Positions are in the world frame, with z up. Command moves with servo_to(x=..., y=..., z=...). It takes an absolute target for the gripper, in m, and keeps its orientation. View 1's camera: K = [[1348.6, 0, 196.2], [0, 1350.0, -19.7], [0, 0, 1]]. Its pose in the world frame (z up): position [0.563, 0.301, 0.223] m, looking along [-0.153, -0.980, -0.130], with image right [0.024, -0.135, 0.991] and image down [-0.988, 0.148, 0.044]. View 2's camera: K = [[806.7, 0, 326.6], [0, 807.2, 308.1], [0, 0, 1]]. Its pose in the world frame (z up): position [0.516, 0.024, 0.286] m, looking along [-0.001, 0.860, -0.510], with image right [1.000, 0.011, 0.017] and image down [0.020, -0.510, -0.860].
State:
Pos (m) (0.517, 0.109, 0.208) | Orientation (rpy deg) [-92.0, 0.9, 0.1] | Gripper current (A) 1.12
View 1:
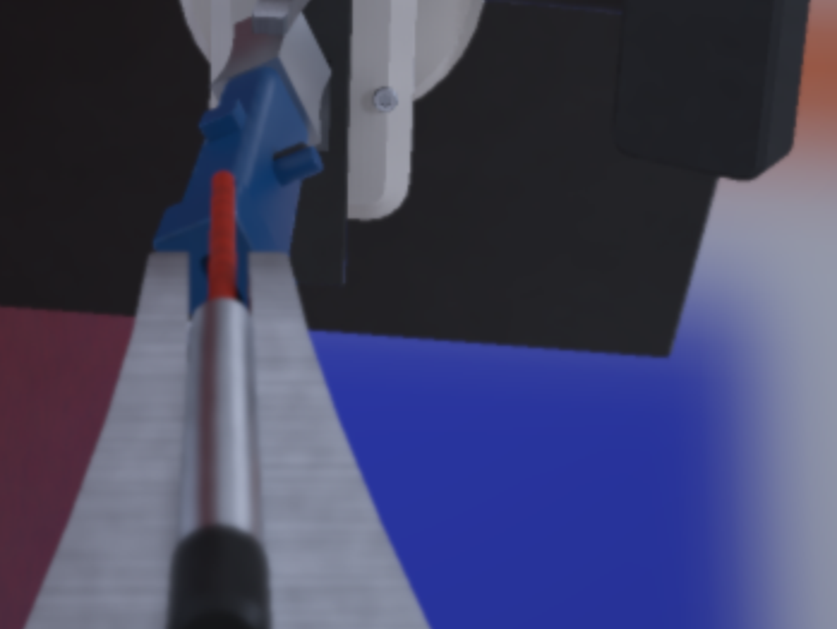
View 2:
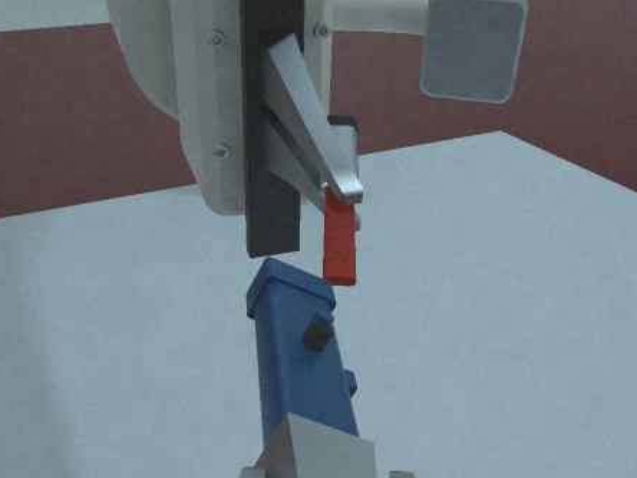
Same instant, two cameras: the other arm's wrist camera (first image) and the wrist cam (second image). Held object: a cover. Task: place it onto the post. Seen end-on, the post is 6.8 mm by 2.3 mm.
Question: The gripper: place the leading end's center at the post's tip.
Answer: servo_to(x=0.527, y=0.112, z=0.208)
